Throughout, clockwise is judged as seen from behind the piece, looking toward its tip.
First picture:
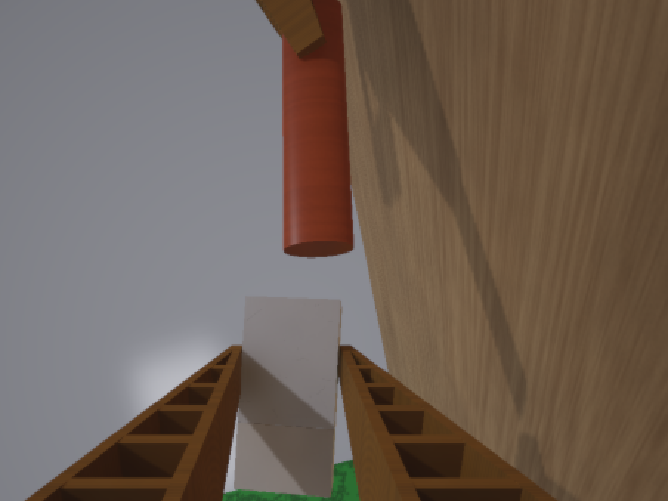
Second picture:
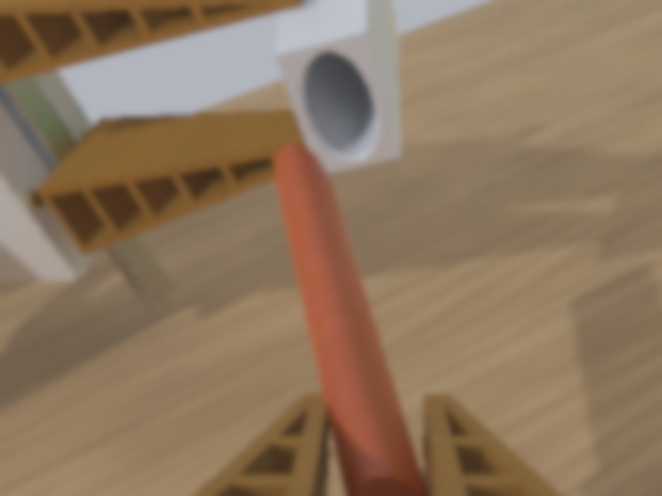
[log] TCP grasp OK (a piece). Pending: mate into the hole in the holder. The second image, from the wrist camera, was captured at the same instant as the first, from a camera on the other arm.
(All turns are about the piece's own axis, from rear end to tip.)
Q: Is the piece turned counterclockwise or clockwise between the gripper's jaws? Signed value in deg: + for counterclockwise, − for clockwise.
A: +17
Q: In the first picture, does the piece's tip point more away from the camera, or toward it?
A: Toward
